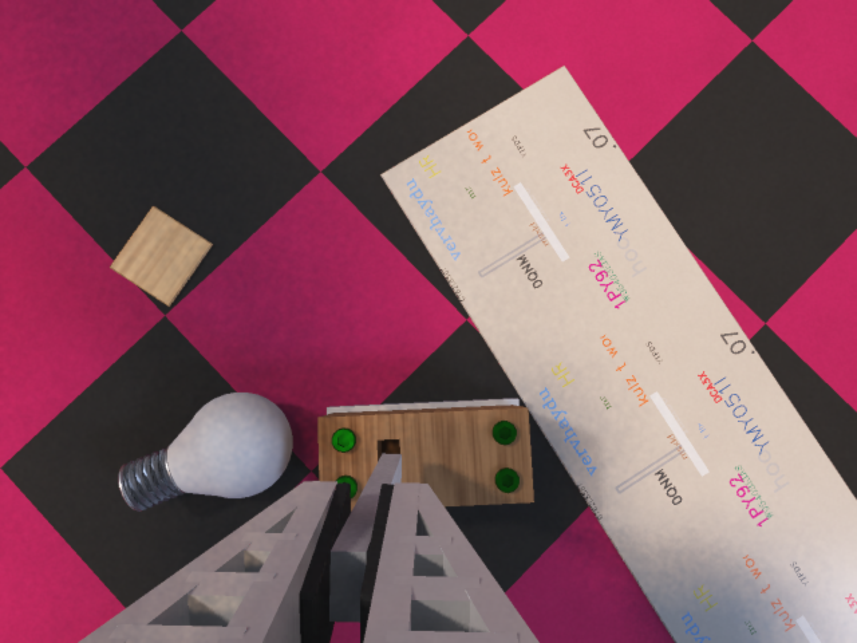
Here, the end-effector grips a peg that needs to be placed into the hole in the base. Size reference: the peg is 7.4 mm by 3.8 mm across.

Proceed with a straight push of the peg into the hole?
Not yet. Tilt the peg's rear end 2° to the right and 4° toward the top of the picture, pivoting on its tip. Turn it 4° anticlockwise, as seen from its rear end. Shift the peg 1.0 mm to the left and 1.4 mm toward the top of the picture. Then push it straight in.
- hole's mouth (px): x=389, y=459
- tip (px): x=391, y=472
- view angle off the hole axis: 7°
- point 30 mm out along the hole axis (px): x=379, y=482
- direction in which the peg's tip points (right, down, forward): [0.02, 0.03, 1.00]
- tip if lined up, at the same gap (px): x=386, y=465
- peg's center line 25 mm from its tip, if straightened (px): x=383, y=496
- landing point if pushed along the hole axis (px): x=393, y=466
